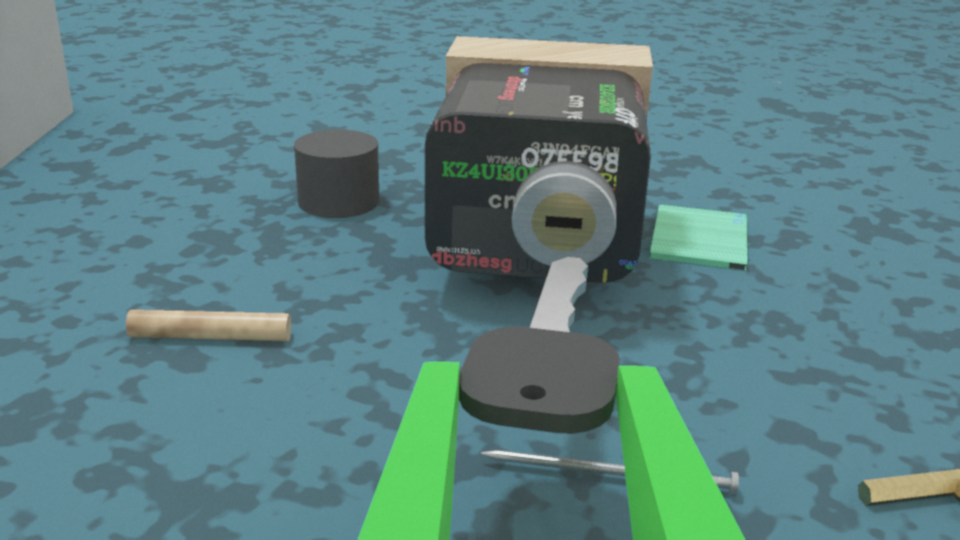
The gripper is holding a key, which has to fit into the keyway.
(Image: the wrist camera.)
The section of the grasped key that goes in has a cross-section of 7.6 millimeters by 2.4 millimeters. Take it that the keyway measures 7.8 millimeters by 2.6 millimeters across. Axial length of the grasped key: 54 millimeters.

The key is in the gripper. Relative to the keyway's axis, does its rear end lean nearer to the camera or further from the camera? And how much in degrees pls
0°
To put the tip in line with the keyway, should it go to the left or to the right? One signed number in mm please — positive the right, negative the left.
-2.6
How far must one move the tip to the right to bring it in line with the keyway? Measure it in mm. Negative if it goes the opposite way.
-2.6
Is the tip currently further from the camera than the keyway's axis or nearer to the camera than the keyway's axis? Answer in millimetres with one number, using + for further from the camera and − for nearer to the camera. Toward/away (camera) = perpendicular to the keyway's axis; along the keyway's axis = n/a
0.8
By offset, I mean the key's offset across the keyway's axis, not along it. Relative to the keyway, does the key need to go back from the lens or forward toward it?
Forward toward the lens, 0.8 mm.
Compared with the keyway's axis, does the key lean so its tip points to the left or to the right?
Right
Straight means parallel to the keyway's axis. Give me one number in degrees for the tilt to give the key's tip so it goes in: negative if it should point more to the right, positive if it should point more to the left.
+6°
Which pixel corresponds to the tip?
[573, 263]
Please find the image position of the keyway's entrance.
[563, 222]
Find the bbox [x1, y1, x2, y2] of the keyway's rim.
[544, 215, 582, 229]
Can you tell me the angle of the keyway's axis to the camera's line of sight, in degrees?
24
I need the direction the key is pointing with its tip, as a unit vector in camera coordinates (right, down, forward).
[0.22, -0.44, 0.87]
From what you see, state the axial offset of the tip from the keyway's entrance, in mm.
17.3
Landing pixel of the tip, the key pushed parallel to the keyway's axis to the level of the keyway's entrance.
[575, 226]
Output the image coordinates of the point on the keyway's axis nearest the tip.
[560, 258]
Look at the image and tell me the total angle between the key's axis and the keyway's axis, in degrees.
6
